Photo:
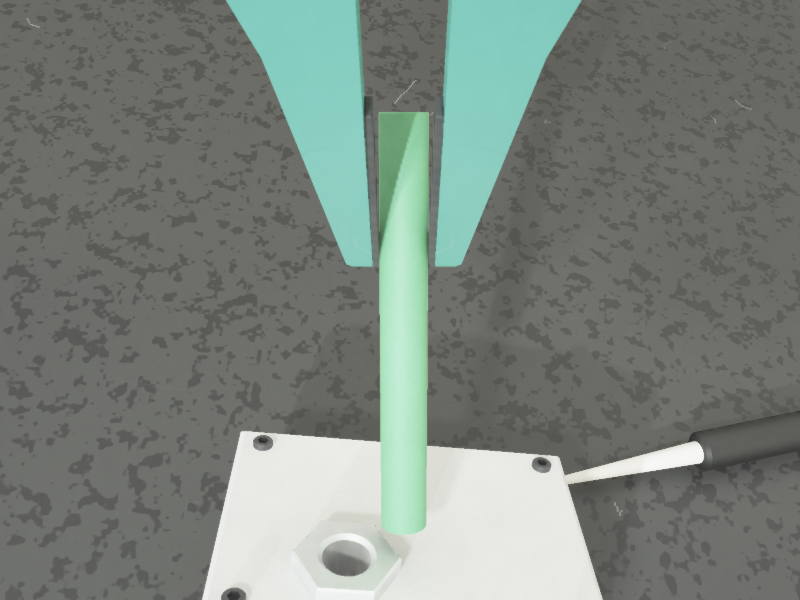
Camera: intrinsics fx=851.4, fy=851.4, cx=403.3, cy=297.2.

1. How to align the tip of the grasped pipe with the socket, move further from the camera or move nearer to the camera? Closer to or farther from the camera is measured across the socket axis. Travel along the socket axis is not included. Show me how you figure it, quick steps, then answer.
Tip at (403, 523), socket at (347, 554)
Gap along the axis ≈ 2.5 mm
Pushed straight in, it lands at (402, 533)
Its miss has a component of 28.1 px further from the camera
Scale that way ≈ 3.82 px/mm
Offset = 28.1 / 3.82 = 7.4 mm
=> Nearer
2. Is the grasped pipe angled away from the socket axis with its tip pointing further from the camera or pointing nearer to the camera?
Nearer
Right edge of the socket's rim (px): (371, 557)
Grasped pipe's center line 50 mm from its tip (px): (403, 264)
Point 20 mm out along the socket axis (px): (357, 468)
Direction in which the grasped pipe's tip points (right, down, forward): [0.00, 0.98, 0.22]
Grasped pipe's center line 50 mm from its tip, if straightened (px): (441, 290)
